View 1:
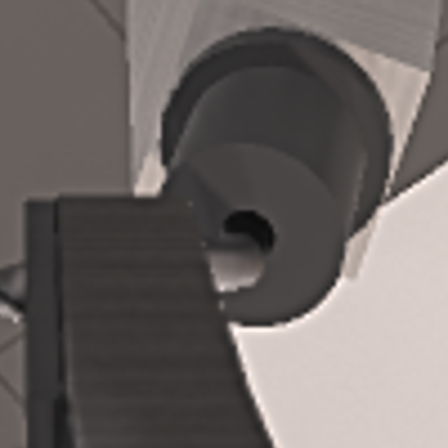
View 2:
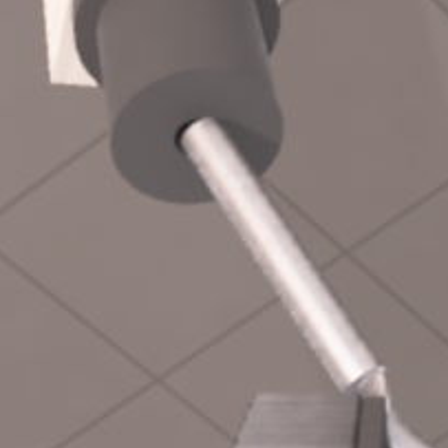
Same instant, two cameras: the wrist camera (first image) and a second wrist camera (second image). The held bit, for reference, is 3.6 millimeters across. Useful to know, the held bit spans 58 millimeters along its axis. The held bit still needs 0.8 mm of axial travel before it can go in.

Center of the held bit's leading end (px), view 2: (199, 129)

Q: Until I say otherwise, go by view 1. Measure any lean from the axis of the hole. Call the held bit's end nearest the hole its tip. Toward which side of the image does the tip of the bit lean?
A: Right

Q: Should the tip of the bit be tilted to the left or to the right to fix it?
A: The tip should be tilted to the left.
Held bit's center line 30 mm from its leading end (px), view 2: (396, 430)
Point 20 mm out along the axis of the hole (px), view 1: (205, 370)
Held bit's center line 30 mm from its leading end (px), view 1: (14, 295)

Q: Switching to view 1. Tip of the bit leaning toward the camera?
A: No

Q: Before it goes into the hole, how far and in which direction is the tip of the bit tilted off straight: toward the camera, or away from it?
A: 13° away from the camera
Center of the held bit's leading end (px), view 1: (243, 259)
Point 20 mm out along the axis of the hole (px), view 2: (229, 310)
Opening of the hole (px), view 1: (247, 235)

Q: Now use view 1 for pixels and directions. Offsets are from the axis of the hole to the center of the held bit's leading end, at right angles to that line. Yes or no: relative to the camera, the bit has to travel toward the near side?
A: Yes

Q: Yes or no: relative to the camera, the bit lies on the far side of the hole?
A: Yes
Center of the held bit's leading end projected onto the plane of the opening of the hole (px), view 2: (198, 123)
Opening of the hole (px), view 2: (198, 137)
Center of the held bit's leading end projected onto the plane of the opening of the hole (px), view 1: (245, 254)

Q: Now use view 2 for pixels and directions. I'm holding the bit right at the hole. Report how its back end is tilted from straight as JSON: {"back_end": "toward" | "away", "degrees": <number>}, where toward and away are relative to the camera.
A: {"back_end": "away", "degrees": 19}

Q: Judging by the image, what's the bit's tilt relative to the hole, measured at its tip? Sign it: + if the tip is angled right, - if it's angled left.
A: -20°

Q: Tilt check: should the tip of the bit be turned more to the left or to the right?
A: right
